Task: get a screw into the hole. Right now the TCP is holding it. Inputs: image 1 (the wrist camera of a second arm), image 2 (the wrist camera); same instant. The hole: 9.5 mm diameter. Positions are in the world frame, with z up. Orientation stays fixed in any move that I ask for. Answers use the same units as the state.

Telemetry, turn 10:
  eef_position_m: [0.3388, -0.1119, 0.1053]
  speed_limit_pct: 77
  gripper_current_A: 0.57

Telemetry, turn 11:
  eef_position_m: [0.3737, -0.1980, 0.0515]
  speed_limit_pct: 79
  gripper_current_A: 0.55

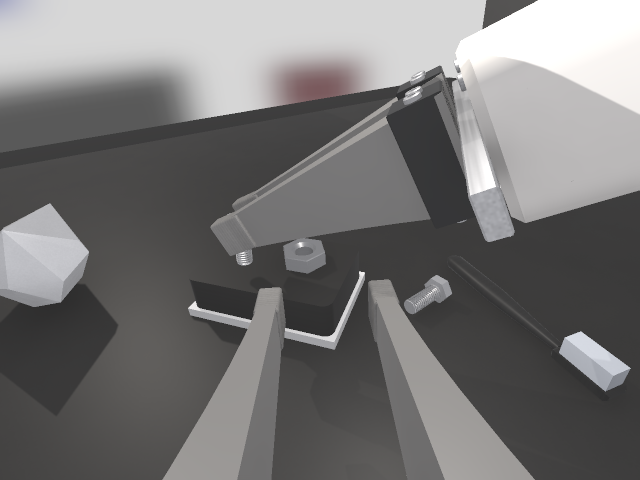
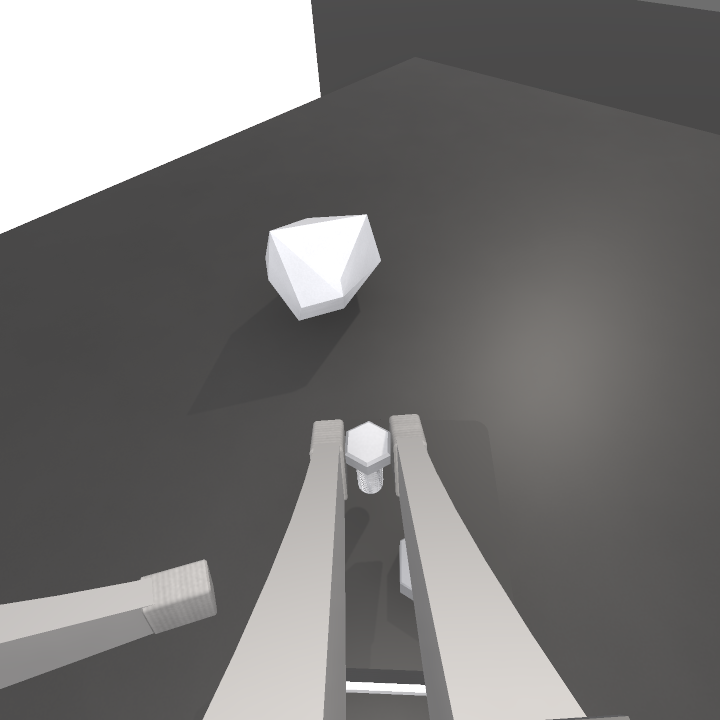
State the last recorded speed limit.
79%

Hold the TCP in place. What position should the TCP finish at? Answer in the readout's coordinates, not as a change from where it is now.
[0.3737, -0.1980, 0.0515]
